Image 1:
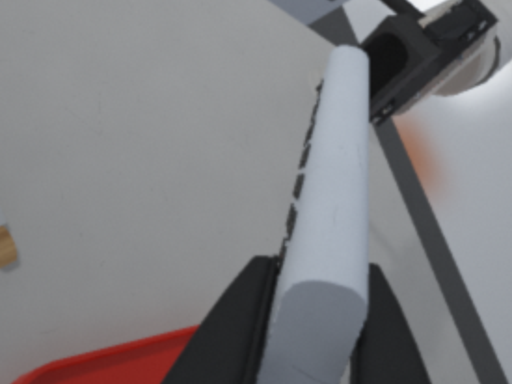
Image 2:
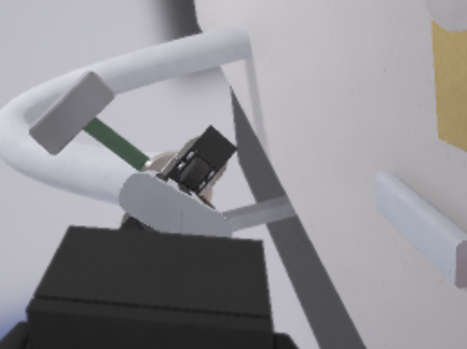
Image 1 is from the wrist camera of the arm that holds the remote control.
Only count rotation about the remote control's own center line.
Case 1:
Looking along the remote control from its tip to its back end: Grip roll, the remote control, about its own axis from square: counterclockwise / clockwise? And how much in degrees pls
Counterclockwise, 12°
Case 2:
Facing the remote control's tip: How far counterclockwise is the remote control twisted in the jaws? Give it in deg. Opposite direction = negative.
12
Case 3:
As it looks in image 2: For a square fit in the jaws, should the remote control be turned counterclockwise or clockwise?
Clockwise
